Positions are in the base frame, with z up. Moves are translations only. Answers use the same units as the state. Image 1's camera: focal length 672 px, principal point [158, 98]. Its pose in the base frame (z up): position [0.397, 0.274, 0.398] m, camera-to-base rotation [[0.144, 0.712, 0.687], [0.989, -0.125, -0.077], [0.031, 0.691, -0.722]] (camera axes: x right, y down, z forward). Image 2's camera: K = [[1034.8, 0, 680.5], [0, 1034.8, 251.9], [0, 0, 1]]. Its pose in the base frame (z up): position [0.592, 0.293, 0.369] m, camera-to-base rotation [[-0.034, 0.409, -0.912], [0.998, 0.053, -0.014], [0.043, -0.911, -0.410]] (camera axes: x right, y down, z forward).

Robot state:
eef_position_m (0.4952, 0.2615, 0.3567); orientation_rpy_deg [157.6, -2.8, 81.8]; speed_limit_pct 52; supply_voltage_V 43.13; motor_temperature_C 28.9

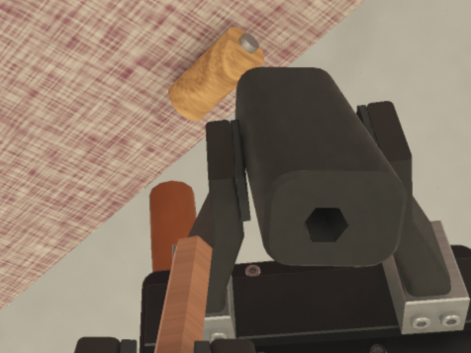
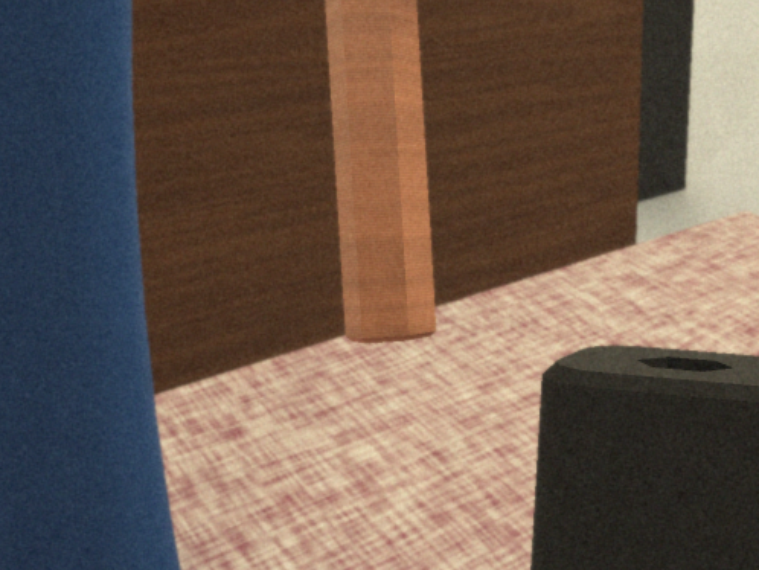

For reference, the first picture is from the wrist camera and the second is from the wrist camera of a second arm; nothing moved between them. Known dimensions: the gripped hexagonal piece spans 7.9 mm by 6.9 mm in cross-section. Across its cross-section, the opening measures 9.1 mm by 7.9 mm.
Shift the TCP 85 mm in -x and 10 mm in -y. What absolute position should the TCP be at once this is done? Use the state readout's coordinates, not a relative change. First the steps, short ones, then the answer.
Now at (0.4952, 0.2615, 0.3567)
Move by (-0.0850, -0.0100, 0.0000)
x: 0.4952 - 0.0850 = 0.4102
y: 0.2615 - 0.0100 = 0.2515
z: 0.3567 + 0.0000 = 0.3567
So: (0.4102, 0.2515, 0.3567)
